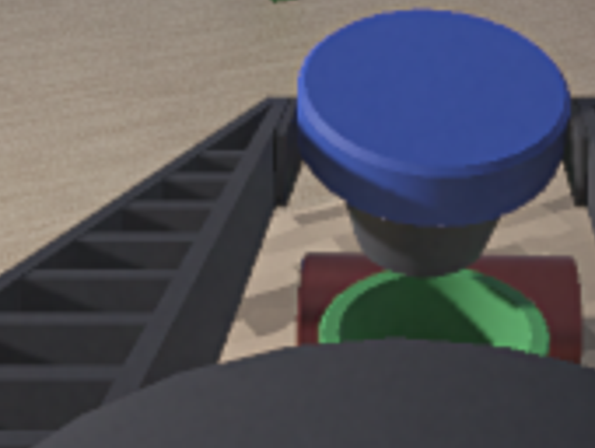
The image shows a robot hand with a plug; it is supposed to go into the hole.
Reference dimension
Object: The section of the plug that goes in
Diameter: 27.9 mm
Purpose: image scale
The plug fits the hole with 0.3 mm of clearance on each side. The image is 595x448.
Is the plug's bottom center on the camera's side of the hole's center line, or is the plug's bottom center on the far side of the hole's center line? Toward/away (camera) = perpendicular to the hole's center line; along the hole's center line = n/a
Far side
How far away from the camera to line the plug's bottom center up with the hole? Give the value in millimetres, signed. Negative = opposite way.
-14.0
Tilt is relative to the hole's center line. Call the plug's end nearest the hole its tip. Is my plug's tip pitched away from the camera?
Yes.
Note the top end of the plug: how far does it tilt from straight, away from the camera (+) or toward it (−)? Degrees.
-11°
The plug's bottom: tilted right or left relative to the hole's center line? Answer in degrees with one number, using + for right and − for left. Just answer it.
-3
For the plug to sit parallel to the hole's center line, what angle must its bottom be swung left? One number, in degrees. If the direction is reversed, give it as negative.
-3
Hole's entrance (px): (435, 329)
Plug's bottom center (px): (421, 228)
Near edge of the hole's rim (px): (433, 393)
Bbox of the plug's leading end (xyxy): [353, 182, 488, 278]
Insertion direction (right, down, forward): [-0.04, 0.92, 0.39]
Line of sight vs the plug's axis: 47°
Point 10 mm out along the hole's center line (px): (437, 272)
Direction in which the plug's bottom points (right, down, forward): [-0.08, 0.82, 0.56]
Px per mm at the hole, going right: 6.8
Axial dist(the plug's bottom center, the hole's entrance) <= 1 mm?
No
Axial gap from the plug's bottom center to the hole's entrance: 8.5 mm
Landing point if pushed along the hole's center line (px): (420, 274)
